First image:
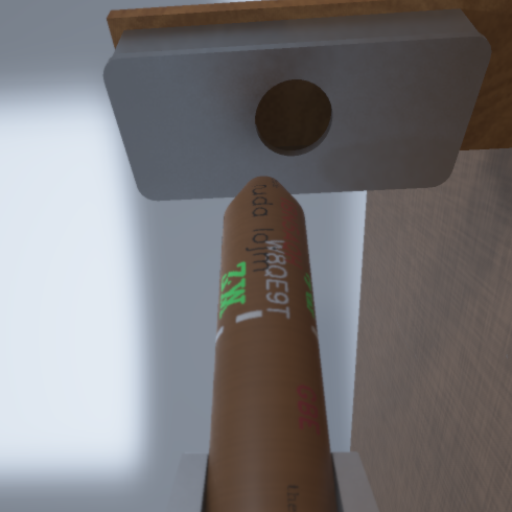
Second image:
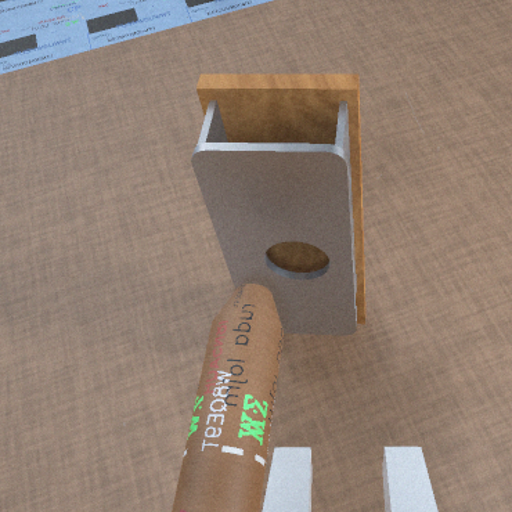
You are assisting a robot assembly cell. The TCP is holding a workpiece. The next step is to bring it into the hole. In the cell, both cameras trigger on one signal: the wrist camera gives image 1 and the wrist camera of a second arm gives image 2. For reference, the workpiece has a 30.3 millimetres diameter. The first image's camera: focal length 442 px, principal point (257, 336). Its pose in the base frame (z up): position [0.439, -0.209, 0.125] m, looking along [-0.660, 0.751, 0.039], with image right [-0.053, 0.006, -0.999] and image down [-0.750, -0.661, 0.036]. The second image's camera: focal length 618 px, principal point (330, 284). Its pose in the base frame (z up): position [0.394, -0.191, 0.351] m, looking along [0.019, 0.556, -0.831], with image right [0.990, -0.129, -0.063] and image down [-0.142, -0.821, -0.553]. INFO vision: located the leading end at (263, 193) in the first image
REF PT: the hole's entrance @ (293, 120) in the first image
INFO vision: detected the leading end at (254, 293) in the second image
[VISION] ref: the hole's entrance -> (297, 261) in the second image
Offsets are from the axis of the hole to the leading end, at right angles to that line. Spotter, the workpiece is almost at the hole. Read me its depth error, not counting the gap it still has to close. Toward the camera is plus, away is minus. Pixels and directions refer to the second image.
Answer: +9.7 mm

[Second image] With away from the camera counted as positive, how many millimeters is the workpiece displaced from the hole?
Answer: -9.7 mm

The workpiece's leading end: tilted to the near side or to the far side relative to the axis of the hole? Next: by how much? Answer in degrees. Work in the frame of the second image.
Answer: 0.0 degrees

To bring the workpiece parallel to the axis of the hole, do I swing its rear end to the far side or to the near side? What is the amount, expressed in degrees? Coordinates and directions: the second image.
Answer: 0.0 degrees

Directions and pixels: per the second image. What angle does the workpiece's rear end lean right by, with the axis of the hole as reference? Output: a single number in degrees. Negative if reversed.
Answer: +0.1

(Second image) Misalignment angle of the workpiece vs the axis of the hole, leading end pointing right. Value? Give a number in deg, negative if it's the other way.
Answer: -0.1

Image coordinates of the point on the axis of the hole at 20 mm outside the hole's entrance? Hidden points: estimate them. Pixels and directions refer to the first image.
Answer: (296, 147)

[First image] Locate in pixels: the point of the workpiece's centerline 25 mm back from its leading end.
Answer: (264, 235)

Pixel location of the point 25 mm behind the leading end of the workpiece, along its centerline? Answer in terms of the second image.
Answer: (245, 344)

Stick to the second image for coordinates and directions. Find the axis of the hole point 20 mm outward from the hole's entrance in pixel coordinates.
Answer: (292, 297)

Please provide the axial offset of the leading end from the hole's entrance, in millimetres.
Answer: 27.2 mm

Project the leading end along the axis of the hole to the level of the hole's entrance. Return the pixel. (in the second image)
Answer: (263, 243)

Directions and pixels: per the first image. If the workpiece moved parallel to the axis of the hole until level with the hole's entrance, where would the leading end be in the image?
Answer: (262, 155)
